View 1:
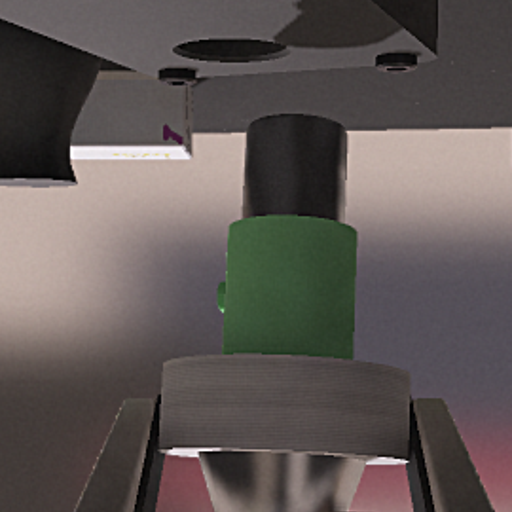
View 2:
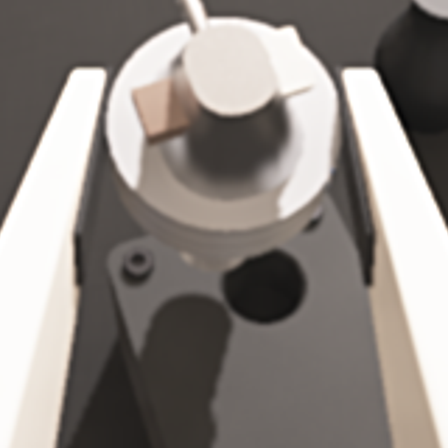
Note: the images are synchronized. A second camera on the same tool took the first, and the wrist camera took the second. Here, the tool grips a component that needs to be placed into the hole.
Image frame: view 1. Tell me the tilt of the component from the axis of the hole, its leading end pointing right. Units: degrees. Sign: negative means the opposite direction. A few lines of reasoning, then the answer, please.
Leading end at (297, 129)
50 mm back along its center line: (282, 484)
If it were straight, that would be at (297, 480)
The difference has a component of 16.3 px left
At about 7.17 px/mm, that's 16.3 / 7.17 = 2.3 mm
Its back end leans asin(2.3 / 50) = 3° that way, so its leading end points right
So: 3

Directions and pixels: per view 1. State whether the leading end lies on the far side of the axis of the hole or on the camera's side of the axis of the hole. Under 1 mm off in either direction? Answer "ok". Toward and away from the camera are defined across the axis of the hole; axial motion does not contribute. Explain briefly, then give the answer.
View 1: leading end at (297, 129), hole at (232, 51)
View 2: leading end at (213, 234), hole at (263, 284)
Let g be the gap along the axis, d the offset away from view 1's camera, and s the offset to the right in view 1
s ≈ 9.1 mm
In view 1 it looks 10.9 mm out along the axis: 0.98 g + 0.2 d - 0.01 s = 10.9
In view 2 it looks 8.3 mm out along the axis: 0.48 g + 0.87 d - 0.05 s = 8.3
Solving: g = 10.3 mm, d = 4.4 mm
So: far side

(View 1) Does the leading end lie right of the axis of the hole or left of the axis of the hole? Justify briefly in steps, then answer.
Leading end at (297, 129), hole at (232, 51)
Gap along the axis ≈ 10.3 mm
Pushed straight in, it lands at (297, 57)
Its miss has a component of 65.0 px right
Scale that way ≈ 7.13 px/mm
Offset = 65.0 / 7.13 = 9.1 mm
So: right

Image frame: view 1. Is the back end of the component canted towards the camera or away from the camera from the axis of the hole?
towards
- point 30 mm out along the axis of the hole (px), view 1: (232, 268)
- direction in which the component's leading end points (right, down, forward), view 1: [0.04, -0.99, 0.16]
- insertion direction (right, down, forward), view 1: [0.00, -1.00, -0.02]
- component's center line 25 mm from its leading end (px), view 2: (219, 178)
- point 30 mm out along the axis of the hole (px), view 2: (267, 194)
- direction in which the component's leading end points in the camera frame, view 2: [-0.04, 0.54, 0.84]
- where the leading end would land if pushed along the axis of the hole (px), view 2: (214, 263)
